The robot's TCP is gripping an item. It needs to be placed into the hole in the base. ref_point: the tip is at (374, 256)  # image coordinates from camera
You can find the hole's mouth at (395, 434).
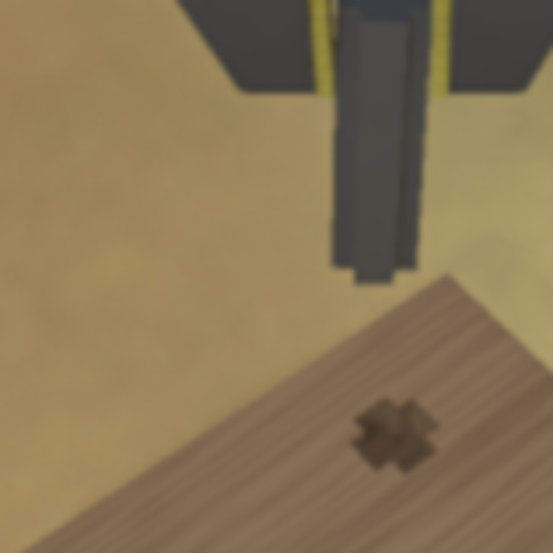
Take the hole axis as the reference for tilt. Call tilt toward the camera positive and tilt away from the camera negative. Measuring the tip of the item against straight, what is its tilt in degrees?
+11°
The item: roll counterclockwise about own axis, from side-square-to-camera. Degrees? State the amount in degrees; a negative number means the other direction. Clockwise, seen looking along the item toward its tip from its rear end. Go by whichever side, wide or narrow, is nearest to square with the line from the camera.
1
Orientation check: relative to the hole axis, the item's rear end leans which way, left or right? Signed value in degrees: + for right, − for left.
2
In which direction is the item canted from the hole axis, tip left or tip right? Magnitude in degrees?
Left, 2 deg
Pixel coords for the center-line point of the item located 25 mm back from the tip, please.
(382, 51)
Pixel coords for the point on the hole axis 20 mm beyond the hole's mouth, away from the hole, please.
(397, 335)
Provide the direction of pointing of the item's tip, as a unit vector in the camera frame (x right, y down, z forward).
[-0.05, 0.83, 0.56]
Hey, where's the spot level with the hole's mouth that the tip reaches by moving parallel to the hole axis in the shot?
(374, 449)
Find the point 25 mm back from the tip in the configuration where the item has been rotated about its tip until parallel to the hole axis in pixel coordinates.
(374, 82)
